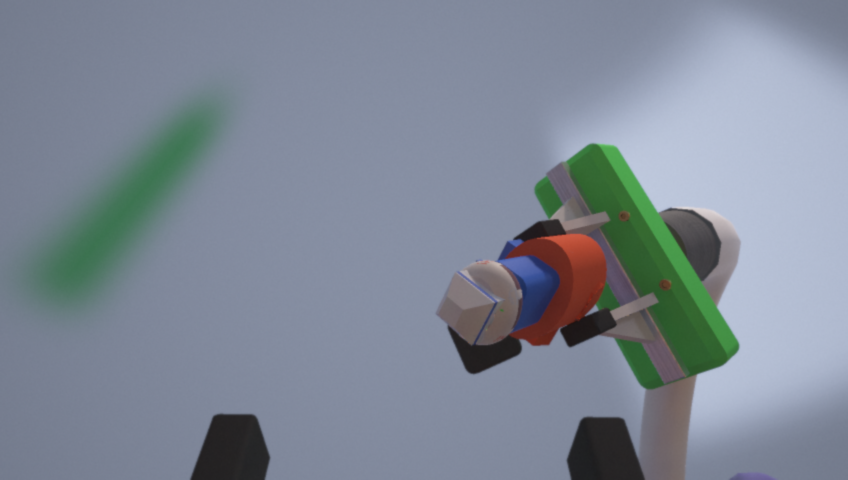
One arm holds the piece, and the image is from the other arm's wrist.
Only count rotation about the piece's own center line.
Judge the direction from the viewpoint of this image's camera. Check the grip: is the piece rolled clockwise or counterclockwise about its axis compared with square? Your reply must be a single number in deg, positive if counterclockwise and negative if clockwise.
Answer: 29

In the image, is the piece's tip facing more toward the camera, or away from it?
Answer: Toward

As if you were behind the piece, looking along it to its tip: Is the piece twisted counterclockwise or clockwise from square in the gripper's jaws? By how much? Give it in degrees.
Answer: Clockwise, 29°
